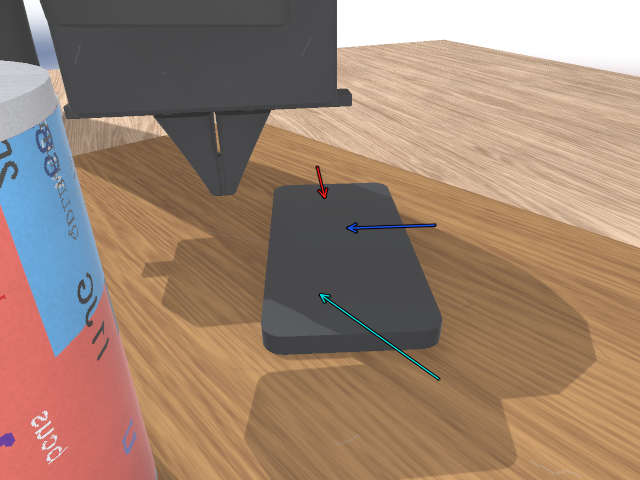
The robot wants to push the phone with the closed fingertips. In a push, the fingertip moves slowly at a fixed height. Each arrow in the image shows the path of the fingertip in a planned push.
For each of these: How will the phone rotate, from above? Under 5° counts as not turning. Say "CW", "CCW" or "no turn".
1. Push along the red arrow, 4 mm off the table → no turn
